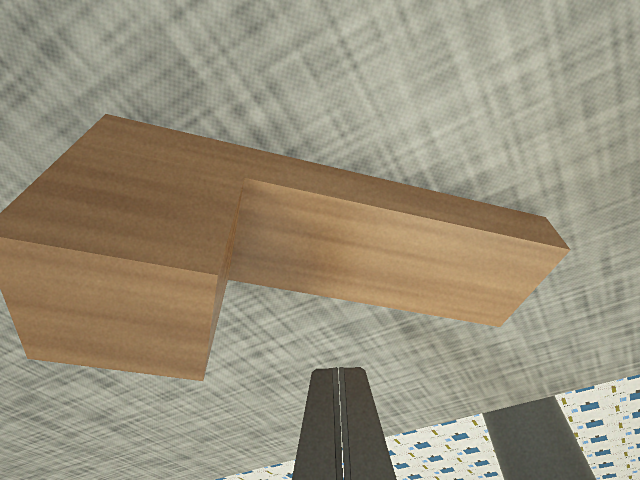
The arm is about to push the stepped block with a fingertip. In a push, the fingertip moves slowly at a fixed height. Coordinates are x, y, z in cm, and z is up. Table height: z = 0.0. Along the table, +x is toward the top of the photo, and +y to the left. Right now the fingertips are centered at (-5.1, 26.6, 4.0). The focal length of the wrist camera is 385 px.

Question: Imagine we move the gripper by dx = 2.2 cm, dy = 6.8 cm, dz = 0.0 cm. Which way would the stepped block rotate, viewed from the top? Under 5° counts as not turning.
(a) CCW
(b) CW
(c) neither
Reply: c

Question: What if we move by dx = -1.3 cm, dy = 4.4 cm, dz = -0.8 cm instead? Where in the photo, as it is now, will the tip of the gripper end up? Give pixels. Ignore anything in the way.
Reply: (207, 372)

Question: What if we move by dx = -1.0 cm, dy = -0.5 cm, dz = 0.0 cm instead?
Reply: (353, 389)

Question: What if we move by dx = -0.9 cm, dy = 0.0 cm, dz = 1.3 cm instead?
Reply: (339, 430)

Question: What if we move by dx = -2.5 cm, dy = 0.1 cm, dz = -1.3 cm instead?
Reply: (332, 378)

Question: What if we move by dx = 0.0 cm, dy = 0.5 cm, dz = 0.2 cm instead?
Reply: (322, 380)

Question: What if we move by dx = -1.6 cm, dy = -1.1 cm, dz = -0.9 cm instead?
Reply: (368, 372)
